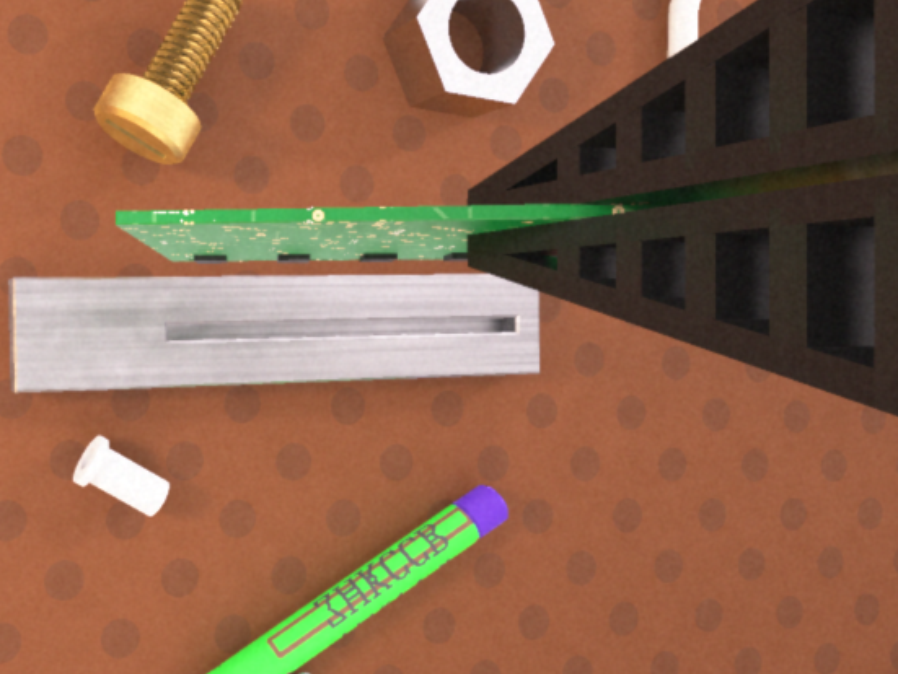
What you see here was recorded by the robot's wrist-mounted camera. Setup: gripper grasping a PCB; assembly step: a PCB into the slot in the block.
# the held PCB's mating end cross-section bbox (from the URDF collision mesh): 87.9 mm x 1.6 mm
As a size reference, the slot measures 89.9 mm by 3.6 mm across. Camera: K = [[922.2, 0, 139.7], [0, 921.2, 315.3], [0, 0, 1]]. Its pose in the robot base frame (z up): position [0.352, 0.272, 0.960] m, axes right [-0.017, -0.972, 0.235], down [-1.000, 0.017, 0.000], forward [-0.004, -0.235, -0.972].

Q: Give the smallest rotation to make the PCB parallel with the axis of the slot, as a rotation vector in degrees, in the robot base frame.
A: [21, 0, 0]

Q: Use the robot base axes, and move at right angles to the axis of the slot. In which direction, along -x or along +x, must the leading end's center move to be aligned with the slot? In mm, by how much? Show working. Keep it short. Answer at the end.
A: Move down in the image ≈ 14.6 mm, along [-1.00, -0.03, 0.00]
Move farther from the camera ≈ 11.4 mm, along [0.03, -1.00, 0.00]
x: 14.6 × -1.0 + 11.4 × 0.03 = -14.3 mm
=> -x, 14.3 mm

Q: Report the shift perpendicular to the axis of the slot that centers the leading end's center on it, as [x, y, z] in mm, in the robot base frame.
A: [-14.3, -11.8, 0.0]

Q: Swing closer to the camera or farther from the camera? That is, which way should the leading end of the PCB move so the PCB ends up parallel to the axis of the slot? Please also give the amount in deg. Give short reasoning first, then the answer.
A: If it were straight, the PCB would be seen about 30° from end-on
It's seen about 10° from end-on
Its rear end leans 30 - 10 = 20° closer to the camera, so its leading end points farther from the camera
=> Closer, 20°

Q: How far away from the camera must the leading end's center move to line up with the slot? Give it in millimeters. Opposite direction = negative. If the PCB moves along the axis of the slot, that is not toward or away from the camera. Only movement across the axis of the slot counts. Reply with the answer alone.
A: 11.4

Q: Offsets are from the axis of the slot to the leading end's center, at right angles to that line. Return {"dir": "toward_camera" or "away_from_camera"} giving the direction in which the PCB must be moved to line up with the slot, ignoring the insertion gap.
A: {"dir": "away_from_camera"}

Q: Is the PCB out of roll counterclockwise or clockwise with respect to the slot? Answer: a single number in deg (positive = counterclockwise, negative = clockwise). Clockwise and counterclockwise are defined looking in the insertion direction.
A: -1

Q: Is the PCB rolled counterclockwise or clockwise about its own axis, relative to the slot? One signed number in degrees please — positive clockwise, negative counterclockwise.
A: 1

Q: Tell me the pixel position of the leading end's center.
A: (412, 255)

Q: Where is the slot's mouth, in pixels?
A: (351, 328)

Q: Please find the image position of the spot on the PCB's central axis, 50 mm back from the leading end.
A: (476, 229)

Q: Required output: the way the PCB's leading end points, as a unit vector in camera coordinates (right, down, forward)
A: [0.13, 0.00, 0.99]

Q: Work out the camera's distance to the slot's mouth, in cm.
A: 22.4 cm

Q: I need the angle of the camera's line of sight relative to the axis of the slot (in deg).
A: 26°

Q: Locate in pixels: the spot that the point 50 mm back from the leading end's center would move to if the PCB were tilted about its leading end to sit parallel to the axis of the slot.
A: (614, 230)

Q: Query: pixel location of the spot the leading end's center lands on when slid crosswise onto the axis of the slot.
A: (471, 332)

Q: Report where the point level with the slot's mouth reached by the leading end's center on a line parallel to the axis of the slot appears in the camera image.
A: (303, 268)
